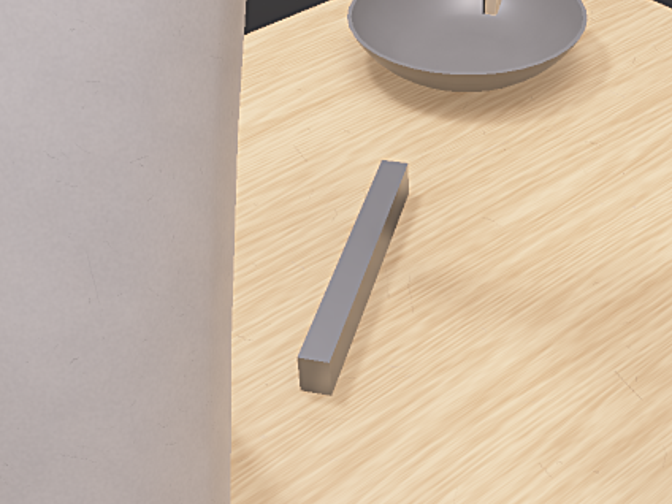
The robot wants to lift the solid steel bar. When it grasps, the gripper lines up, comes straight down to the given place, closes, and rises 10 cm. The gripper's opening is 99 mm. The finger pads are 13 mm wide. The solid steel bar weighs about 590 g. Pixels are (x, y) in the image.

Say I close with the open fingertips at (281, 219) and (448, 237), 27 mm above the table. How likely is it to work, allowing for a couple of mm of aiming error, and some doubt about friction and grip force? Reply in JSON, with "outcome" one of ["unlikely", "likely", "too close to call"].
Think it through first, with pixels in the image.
Way in: clear.
Between the pads: nothing. They close 2 mm short of it.
Answer: {"outcome": "unlikely"}
